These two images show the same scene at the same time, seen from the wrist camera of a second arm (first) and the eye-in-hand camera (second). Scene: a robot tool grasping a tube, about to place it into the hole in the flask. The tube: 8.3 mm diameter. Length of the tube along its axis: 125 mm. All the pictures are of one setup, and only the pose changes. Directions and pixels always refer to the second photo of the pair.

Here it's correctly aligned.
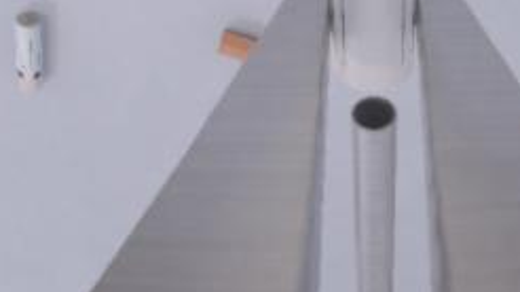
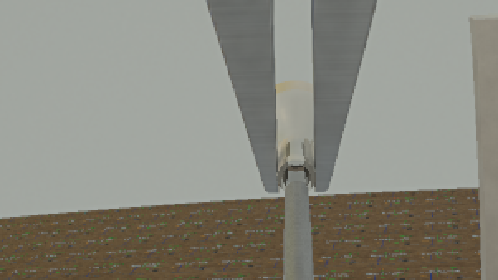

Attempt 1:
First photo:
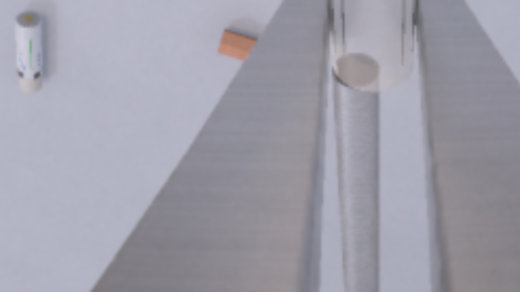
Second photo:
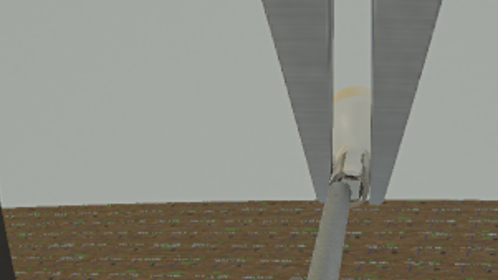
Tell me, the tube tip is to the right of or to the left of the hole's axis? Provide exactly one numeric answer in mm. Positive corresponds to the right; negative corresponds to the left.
-3.0
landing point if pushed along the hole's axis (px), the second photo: x=340, y=189

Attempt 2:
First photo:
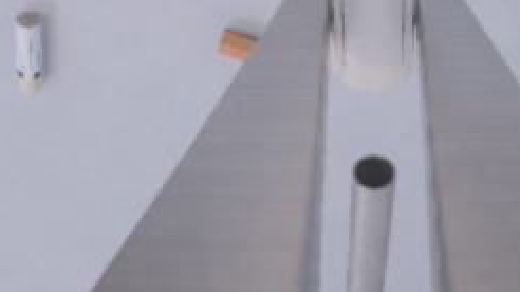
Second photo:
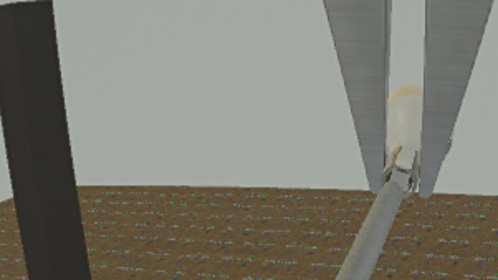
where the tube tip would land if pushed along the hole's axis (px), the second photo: x=399, y=168

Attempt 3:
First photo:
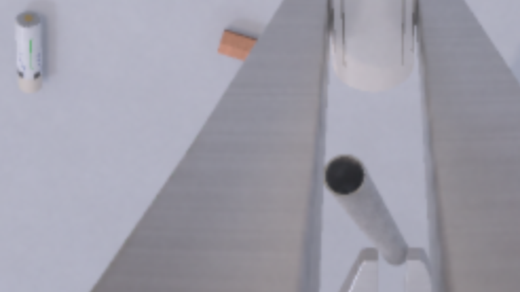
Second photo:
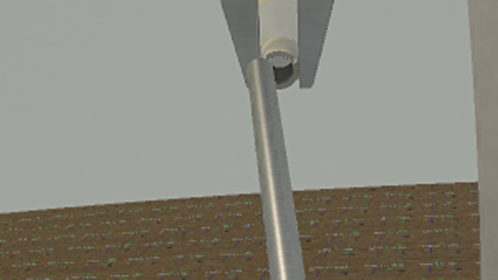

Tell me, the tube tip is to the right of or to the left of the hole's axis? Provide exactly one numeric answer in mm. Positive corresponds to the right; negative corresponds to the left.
-5.7
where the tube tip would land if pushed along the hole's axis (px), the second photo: x=262, y=54

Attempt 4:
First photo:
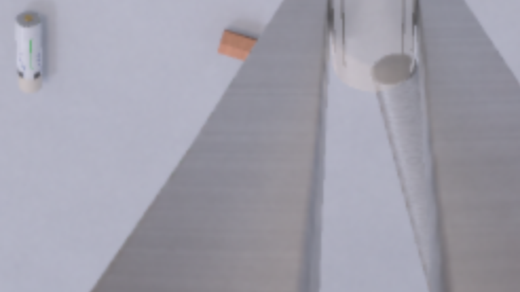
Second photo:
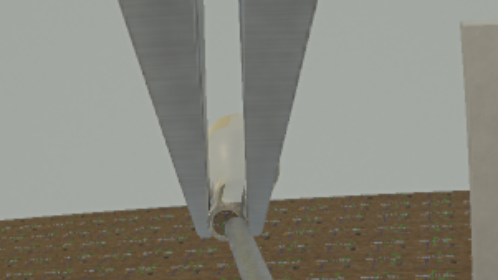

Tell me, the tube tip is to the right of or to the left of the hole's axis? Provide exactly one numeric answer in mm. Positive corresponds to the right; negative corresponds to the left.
3.6
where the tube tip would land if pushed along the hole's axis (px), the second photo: x=236, y=225
